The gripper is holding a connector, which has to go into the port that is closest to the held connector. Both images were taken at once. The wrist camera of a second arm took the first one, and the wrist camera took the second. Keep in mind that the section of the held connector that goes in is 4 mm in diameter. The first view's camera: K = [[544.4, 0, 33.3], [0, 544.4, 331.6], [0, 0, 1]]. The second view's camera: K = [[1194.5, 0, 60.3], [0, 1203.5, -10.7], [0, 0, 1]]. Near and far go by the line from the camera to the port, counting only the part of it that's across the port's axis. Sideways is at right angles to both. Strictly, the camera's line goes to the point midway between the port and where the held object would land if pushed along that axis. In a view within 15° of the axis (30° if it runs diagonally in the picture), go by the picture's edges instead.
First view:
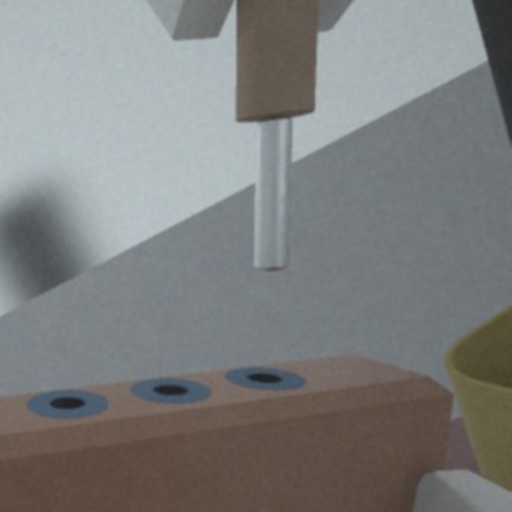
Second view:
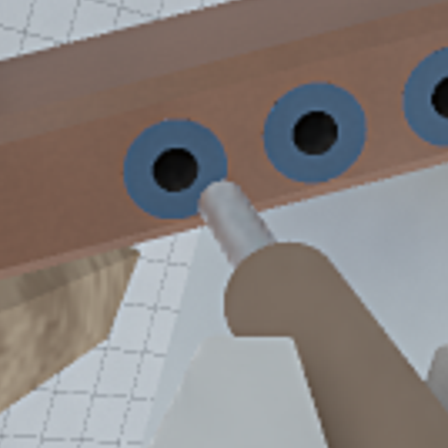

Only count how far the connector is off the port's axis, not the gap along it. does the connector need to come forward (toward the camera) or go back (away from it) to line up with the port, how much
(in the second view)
back, 2 mm
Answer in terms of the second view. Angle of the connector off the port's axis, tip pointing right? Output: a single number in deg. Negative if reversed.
-2
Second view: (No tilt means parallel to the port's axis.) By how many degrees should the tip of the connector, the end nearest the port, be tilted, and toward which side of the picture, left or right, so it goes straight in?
2° to the right
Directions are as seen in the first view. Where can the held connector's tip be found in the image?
(271, 269)
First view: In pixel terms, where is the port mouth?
(264, 378)
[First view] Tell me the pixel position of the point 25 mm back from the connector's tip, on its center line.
(275, 51)
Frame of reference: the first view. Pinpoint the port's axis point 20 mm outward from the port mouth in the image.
(272, 229)
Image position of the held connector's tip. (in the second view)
(220, 200)
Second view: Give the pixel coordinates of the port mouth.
(175, 169)
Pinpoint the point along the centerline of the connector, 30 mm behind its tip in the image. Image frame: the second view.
(341, 391)
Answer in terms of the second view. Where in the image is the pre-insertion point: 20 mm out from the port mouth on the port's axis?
(216, 260)
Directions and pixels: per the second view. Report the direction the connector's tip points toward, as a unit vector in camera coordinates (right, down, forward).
[-0.11, -0.21, 0.97]
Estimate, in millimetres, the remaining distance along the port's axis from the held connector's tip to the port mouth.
15 mm
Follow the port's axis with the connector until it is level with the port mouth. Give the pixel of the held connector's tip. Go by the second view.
(188, 139)
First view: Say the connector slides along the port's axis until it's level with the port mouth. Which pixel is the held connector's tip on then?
(265, 385)
